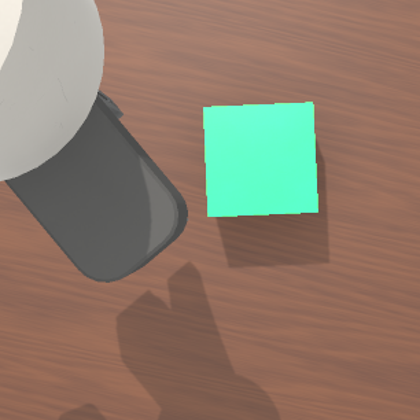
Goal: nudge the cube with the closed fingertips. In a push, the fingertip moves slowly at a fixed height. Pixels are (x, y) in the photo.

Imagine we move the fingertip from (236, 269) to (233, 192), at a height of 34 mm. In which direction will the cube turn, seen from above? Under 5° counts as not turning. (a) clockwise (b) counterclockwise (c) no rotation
a
